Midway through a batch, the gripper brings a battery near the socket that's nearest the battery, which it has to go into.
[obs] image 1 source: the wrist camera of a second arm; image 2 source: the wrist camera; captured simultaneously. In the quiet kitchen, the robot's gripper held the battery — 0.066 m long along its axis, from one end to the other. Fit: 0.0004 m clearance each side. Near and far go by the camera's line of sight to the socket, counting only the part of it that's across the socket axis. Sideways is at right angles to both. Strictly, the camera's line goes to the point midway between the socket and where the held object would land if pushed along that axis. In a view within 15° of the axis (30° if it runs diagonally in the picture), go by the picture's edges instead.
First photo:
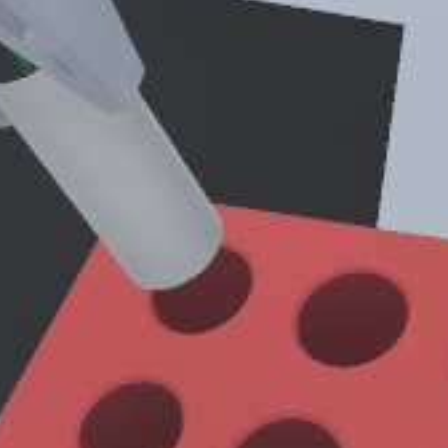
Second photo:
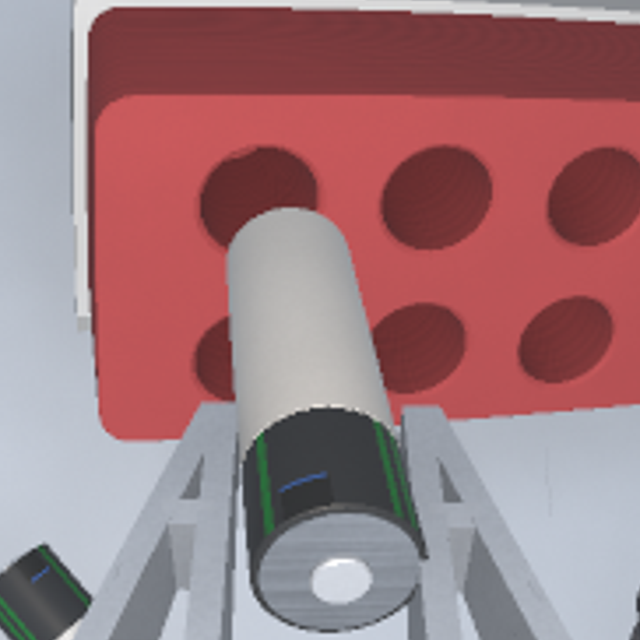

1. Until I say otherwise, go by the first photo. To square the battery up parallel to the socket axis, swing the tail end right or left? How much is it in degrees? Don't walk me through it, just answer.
Right, 4 deg
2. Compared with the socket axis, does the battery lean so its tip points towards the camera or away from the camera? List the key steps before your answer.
If it were straight, the battery would be seen about 44° from end-on
It's seen about 49° from end-on
Its tail end leans 49 - 44 = 5° away from the camera, so its tip points towards the camera
Final answer: Towards
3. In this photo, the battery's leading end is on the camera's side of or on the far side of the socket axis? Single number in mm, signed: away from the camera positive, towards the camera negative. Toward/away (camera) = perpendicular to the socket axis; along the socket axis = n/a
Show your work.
The first photo: tip at x=174, y=247, socket at x=199, y=286
The second photo: tip at x=288, y=262, socket at x=260, y=205
Let g be the gap along the axis, d the offset away from the first photo's camera, and s the offset to the right in the first photo
s ≈ -0.4 mm
In the first photo it looks 7.8 mm out along the axis: 0.66 g + 0.75 d = 7.8
In the second photo it looks 9.3 mm out along the axis: 0.47 g - 0.78 d - 0.41 s = 9.3
Solving: g = 14.9 mm, d = -2.7 mm
Final answer: -2.7
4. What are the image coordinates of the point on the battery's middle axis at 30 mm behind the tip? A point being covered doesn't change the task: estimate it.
x=89, y=126
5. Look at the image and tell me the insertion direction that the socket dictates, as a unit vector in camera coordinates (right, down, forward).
[0.34, 0.56, 0.76]
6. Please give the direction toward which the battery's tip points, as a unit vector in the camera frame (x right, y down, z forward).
[0.43, 0.58, 0.69]
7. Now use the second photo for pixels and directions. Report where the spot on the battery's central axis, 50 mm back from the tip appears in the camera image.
x=323, y=480
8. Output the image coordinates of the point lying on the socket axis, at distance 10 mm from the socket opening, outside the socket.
x=271, y=234
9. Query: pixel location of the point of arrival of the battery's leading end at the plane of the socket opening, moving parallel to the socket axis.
x=270, y=216
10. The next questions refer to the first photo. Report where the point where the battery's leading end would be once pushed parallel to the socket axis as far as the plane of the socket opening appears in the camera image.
x=203, y=297
